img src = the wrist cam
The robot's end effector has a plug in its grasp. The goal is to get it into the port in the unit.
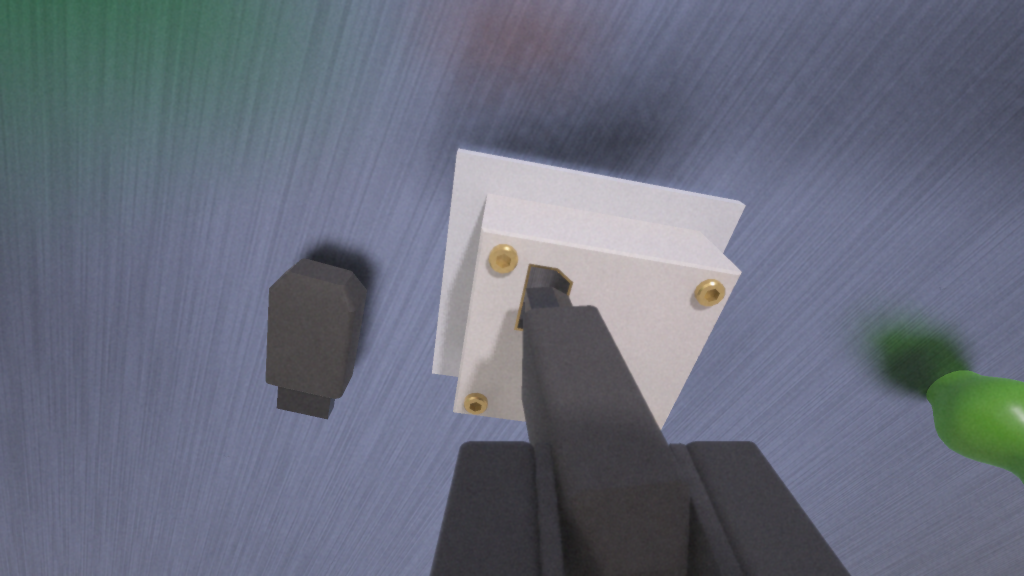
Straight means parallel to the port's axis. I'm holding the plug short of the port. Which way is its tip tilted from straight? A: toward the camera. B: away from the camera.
A

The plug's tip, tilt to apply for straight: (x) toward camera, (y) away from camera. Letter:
y

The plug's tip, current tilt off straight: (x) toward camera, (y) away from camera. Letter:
x

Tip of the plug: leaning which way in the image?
Left

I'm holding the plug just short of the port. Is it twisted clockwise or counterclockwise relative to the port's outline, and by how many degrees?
Counterclockwise, 10 degrees.

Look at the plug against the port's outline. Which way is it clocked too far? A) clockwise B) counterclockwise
B

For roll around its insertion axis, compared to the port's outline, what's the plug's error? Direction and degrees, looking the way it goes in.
Counterclockwise 10°
